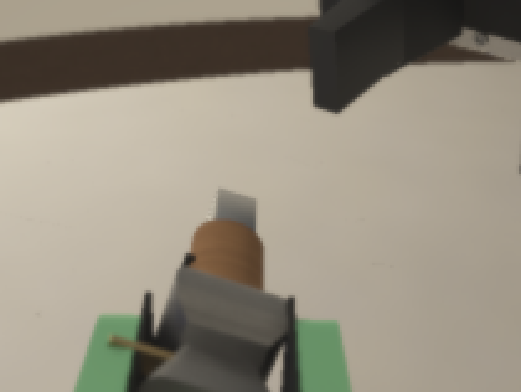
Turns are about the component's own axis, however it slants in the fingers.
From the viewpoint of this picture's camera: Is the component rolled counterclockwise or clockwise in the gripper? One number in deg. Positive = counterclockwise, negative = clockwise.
-17.4
